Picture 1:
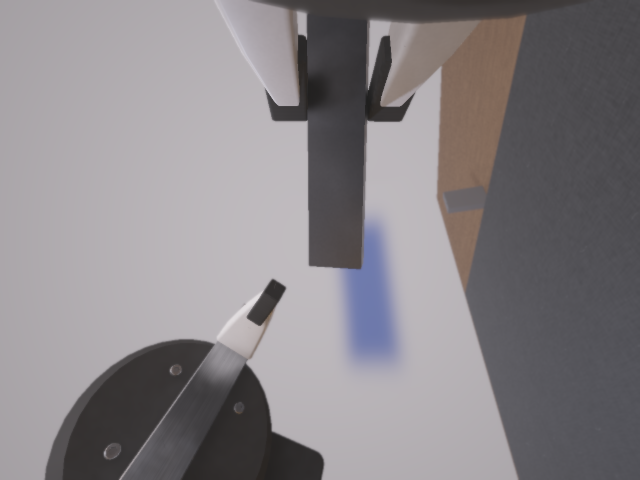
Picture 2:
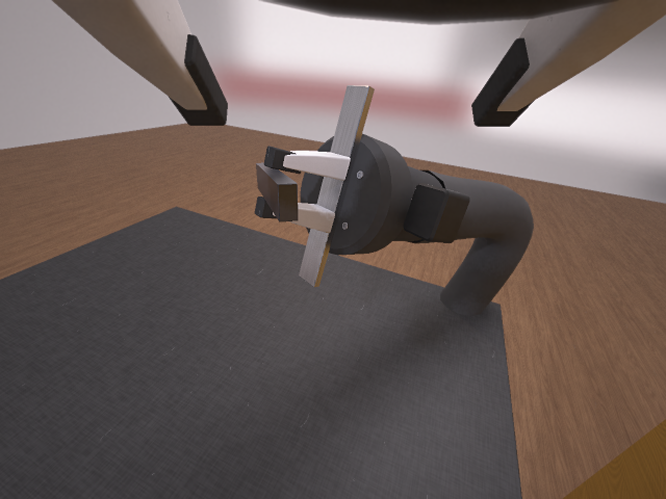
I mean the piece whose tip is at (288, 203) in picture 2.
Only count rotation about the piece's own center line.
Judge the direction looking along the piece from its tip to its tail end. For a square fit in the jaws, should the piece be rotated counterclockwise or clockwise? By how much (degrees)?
15° clockwise
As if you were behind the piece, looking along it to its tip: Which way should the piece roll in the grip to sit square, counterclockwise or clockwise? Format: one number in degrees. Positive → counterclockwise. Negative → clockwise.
+15
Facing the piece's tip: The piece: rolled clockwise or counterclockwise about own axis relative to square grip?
Counterclockwise
